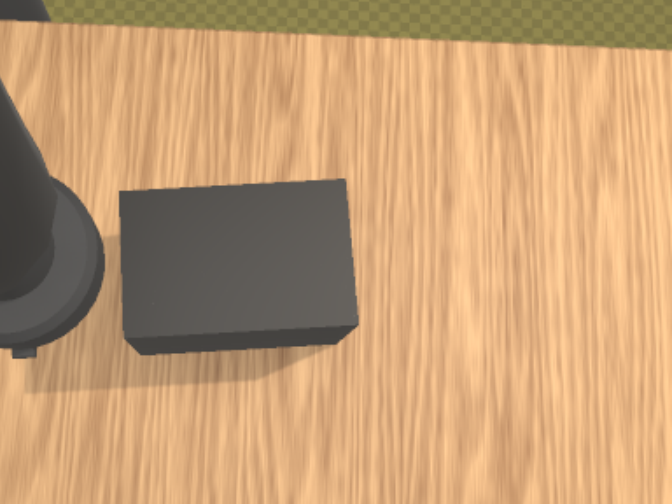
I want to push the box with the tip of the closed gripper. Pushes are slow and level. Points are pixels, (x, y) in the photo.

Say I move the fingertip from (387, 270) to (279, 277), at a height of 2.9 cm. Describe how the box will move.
It slides along with almost no turn.
